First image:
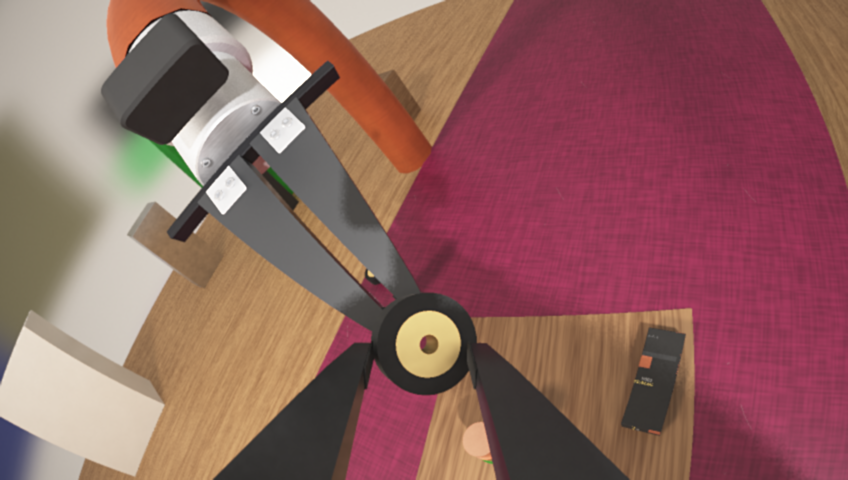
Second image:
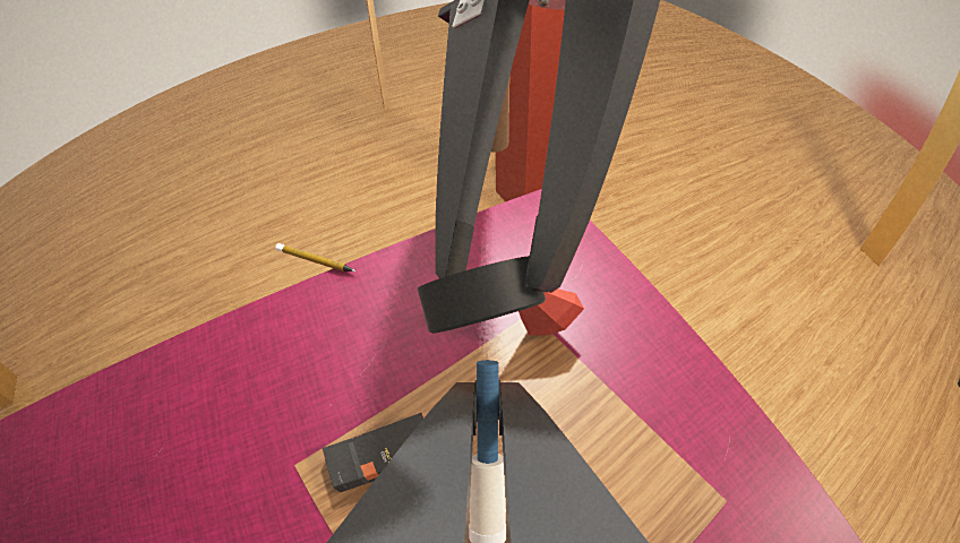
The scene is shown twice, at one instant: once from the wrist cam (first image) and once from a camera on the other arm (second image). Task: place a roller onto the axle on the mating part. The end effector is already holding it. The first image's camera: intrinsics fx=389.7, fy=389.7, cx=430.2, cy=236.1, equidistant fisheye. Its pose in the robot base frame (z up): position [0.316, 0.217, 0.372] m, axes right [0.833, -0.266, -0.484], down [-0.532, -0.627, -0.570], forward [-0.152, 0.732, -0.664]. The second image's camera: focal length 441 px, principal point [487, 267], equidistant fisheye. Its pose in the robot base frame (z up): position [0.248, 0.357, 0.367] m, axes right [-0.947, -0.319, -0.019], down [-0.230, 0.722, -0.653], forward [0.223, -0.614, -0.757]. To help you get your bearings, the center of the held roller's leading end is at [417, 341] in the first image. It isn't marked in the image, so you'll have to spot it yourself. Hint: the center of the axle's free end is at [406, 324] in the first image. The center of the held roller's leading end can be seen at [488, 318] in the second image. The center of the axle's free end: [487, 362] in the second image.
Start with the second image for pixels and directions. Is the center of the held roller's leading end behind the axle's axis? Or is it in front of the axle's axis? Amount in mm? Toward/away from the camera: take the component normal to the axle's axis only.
behind, 5.7 mm
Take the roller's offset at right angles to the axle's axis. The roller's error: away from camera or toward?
Away from the camera.
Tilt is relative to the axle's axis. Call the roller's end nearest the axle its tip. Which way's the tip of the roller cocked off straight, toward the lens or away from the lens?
Toward
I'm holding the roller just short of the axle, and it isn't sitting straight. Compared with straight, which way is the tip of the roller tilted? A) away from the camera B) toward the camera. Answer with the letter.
B
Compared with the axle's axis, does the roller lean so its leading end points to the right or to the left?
right
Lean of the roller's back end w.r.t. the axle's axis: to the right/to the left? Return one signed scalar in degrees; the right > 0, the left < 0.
-16
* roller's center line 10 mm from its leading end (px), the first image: [426, 343]
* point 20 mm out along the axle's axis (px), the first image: [405, 334]
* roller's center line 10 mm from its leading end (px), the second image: [478, 283]
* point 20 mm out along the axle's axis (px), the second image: [487, 288]
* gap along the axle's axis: 11.3 mm
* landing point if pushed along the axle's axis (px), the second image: [488, 357]
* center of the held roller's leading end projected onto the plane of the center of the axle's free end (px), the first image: [417, 335]
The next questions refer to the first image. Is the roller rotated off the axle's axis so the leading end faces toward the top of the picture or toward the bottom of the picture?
down
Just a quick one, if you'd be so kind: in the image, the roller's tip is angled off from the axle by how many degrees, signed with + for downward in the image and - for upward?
+7°
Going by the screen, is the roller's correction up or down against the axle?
The correction is up on the screen.
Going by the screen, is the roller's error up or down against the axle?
The error is down on the screen.
